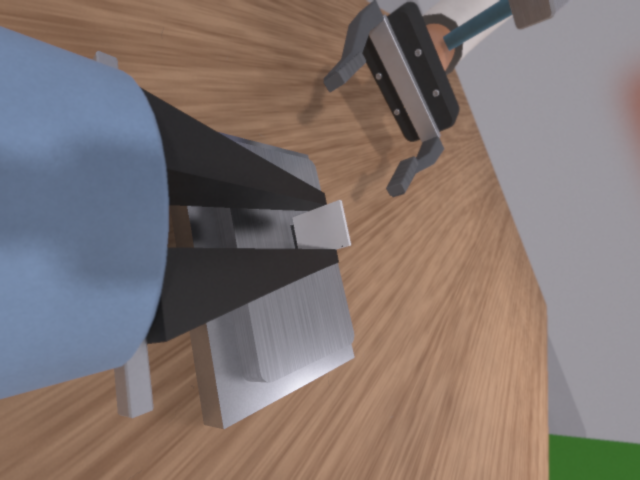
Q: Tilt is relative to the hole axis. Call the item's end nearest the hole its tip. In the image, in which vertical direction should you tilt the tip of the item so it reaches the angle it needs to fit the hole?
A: Down

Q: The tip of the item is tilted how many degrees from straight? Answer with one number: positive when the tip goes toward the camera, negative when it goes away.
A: +6.9°

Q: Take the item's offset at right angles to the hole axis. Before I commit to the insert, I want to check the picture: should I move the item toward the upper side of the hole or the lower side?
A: Move it toward the lower side in the picture.

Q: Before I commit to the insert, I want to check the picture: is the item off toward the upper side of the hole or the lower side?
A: It's off toward the upper side in the picture.

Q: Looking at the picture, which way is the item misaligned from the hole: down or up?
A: Up
